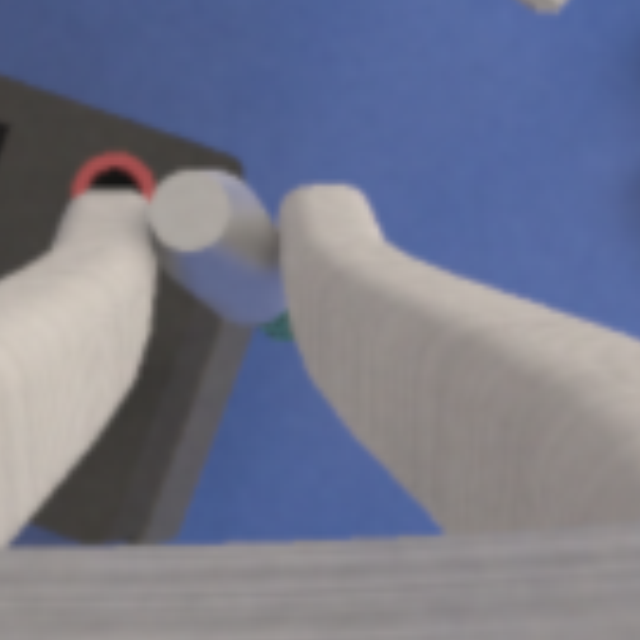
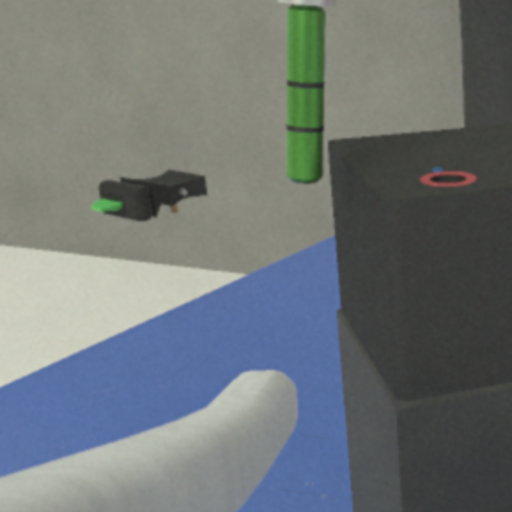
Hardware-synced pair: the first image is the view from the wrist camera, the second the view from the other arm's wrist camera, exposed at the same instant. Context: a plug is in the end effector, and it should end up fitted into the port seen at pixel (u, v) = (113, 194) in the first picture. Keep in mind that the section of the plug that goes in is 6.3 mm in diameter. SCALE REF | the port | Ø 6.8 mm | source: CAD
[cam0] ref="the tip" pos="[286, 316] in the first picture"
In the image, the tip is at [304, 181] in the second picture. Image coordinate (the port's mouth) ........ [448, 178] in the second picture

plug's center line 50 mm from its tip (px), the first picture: [216, 239]
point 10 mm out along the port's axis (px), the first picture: [103, 175]
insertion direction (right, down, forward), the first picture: [0.03, 0.26, 0.96]
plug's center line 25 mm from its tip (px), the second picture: [306, 35]
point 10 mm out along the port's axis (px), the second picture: [446, 123]
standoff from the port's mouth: 0 mm
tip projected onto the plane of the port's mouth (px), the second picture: [304, 183]
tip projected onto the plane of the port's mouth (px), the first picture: [286, 316]

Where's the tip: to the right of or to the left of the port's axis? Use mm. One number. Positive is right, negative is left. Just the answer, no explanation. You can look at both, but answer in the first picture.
+21

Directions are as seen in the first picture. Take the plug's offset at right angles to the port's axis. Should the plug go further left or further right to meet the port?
left

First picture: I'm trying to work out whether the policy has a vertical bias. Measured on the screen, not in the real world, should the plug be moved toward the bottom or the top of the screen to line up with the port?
Top

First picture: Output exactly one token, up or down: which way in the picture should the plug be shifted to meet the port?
up

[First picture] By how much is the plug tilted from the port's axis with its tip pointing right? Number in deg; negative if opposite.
+7

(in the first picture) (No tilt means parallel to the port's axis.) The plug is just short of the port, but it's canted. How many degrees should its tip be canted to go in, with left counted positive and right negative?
+7°

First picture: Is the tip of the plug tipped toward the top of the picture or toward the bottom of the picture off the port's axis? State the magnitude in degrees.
0°

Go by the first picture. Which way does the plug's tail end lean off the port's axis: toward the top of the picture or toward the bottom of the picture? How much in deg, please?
0°
